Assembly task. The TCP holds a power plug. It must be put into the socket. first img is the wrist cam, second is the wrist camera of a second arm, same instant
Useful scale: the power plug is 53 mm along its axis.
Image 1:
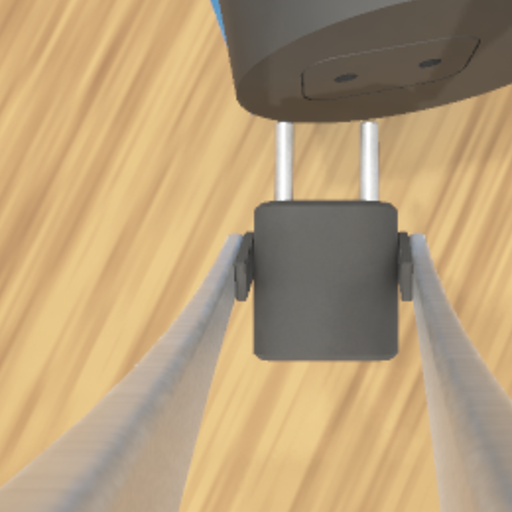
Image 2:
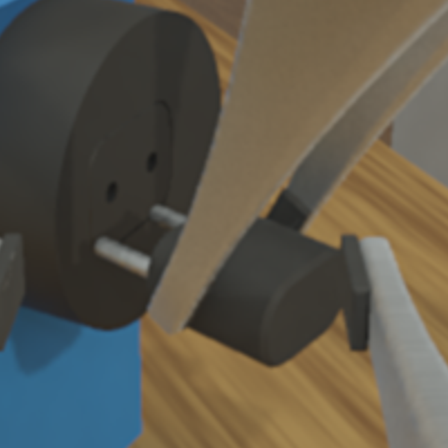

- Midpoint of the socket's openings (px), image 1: (388, 70)
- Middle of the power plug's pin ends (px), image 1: (326, 122)
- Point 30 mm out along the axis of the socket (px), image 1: (414, 202)
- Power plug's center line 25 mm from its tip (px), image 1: (326, 233)
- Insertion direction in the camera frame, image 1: [-0.19, -0.98, 0.09]
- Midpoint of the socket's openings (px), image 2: (132, 177)
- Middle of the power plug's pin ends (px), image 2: (127, 228)
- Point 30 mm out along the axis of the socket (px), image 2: (241, 204)
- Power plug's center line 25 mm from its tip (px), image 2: (209, 265)
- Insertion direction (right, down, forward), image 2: [-0.89, -0.24, 0.39]
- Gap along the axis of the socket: 7.8 mm
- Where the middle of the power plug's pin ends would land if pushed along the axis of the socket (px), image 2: (99, 221)
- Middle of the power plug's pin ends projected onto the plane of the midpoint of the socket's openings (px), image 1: (320, 89)
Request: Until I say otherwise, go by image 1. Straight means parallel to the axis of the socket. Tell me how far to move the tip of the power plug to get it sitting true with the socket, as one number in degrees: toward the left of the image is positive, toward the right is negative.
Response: 11°
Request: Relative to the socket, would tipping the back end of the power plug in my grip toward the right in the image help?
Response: Yes
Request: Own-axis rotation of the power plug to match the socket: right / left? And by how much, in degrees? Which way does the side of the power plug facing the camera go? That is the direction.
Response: 2° right
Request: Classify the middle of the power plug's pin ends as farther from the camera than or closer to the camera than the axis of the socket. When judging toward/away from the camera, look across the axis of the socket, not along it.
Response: Farther
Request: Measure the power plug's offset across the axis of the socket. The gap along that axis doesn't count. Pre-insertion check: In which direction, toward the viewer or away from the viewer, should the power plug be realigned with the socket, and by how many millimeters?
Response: Toward the viewer, 3.7 mm
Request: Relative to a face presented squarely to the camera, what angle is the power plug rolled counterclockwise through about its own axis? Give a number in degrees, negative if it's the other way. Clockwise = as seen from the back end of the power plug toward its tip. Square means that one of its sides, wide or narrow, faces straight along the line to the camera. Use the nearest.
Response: 2
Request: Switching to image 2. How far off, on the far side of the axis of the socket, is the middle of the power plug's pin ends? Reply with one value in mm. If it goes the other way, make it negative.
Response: -10.3
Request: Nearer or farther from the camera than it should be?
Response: nearer
